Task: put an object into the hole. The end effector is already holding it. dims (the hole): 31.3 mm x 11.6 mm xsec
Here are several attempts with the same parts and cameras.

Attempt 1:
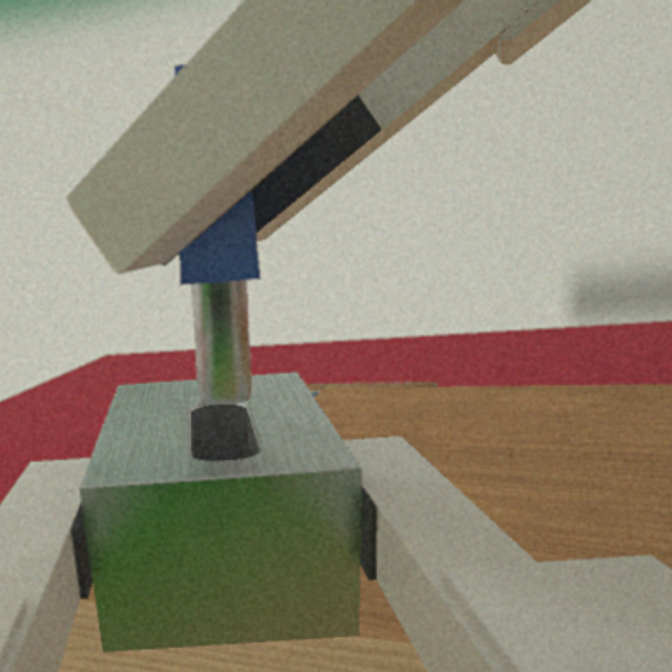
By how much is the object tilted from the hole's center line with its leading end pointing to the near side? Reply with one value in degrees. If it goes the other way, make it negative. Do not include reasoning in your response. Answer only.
0
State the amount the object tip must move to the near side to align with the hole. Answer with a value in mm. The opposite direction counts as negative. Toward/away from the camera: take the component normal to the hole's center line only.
0.2
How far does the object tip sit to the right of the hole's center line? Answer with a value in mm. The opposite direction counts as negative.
0.6
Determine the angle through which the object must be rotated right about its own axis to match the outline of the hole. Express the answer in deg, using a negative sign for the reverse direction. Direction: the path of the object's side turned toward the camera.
0
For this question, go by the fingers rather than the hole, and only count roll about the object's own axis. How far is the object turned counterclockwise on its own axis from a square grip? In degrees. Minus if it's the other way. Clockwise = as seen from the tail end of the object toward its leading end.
26
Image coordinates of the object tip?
(222, 382)
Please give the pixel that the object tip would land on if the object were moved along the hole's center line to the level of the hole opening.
(224, 426)
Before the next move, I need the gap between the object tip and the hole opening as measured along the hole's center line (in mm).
8.5

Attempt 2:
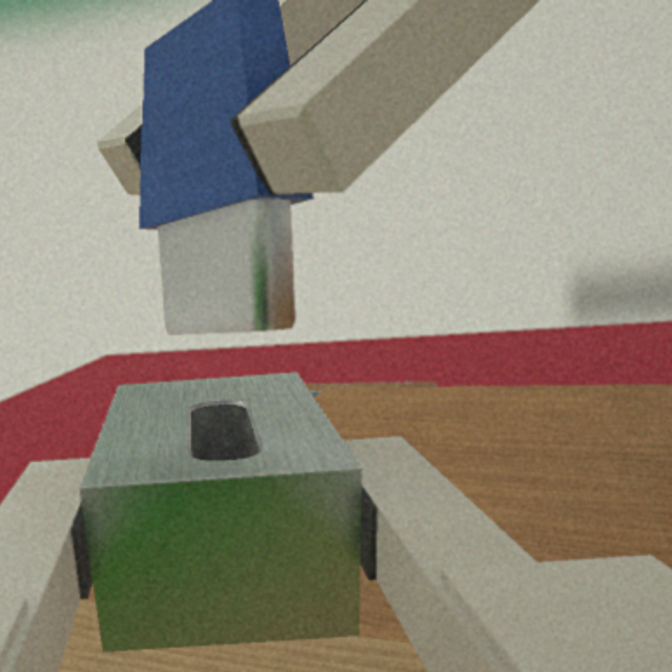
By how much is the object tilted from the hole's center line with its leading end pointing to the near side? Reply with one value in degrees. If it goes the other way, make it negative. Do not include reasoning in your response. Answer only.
9
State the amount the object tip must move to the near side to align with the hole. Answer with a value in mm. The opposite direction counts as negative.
-1.4
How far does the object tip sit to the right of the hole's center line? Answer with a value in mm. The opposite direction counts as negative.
1.8
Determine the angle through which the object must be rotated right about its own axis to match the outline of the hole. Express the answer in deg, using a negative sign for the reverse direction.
-38
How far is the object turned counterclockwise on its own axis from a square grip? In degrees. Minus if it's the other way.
6
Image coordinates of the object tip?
(226, 332)
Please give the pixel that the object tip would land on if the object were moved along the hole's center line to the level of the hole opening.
(231, 428)
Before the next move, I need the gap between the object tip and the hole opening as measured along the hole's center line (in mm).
18.0

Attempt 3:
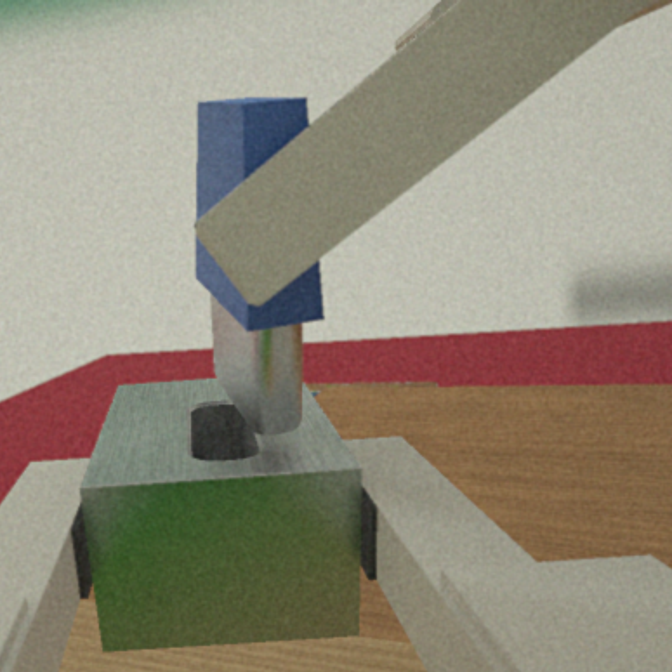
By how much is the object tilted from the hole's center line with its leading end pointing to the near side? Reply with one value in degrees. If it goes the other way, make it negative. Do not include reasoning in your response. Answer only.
-10
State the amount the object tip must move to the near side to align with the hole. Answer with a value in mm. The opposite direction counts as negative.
1.1
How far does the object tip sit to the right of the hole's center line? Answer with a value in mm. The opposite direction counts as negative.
6.4
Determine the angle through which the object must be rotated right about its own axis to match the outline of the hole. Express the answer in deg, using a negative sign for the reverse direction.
-13
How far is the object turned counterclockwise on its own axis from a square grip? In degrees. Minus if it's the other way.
15
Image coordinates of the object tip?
(254, 399)
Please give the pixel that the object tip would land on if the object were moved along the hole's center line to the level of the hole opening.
(255, 422)
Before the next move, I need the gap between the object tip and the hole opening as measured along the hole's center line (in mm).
4.7

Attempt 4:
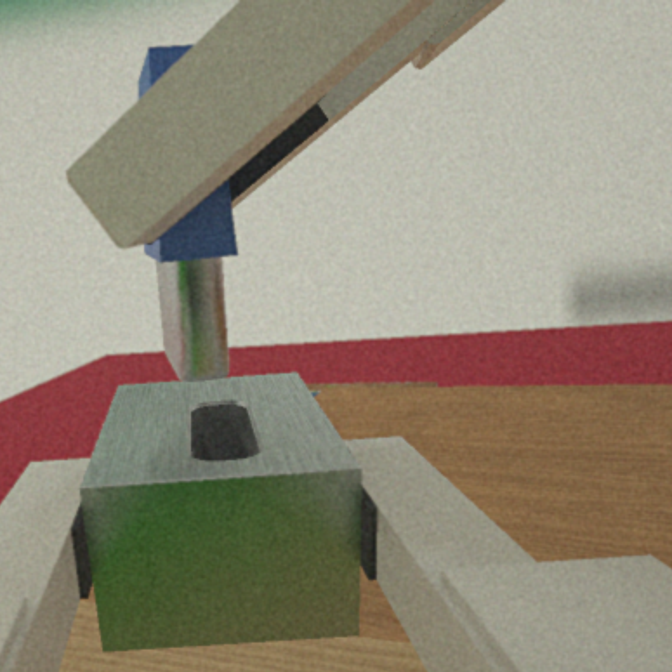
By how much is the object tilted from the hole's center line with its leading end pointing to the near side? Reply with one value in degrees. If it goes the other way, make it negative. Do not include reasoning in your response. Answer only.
1
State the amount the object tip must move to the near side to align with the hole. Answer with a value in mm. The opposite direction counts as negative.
3.5
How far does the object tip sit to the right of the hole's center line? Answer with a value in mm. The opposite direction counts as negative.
-4.3
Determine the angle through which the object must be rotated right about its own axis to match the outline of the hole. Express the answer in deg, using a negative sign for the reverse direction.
-8
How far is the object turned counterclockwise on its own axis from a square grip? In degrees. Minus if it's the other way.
21
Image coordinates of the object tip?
(194, 363)
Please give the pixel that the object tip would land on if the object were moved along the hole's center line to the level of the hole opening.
(198, 422)
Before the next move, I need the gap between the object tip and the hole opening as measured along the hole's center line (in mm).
11.6
